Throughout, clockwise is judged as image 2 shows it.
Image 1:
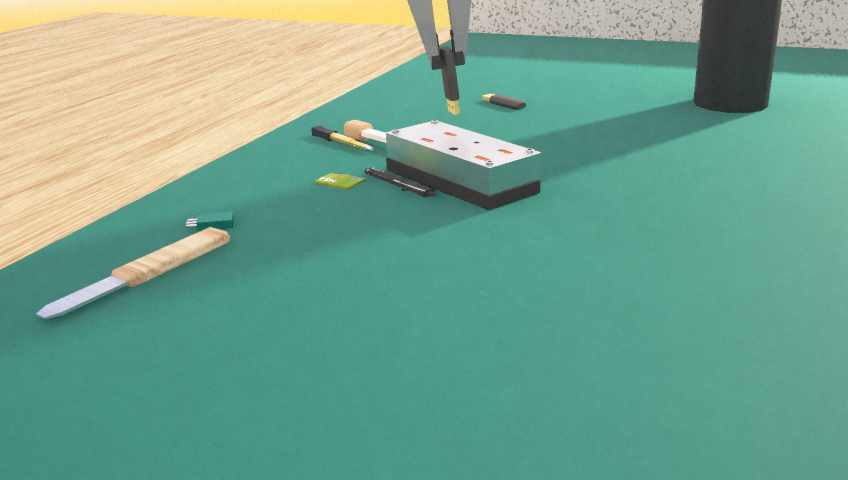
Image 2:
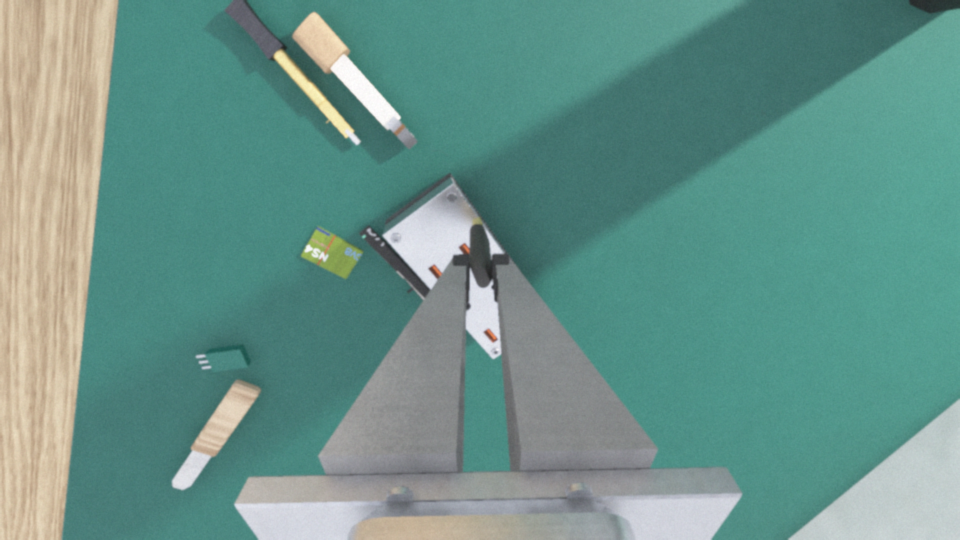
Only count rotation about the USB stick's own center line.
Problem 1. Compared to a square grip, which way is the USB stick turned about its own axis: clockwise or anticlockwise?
Anticlockwise
